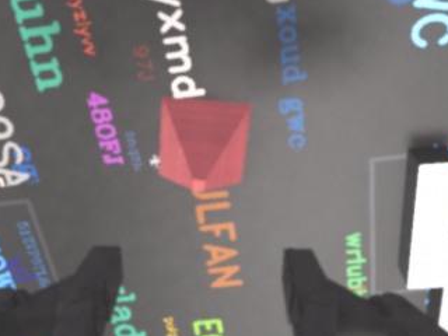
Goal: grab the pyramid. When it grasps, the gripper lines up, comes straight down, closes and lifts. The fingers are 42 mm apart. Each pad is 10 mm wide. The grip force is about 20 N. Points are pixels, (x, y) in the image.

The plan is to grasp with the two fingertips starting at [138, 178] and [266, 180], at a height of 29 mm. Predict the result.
It's held firmly, and lifts cleanly.
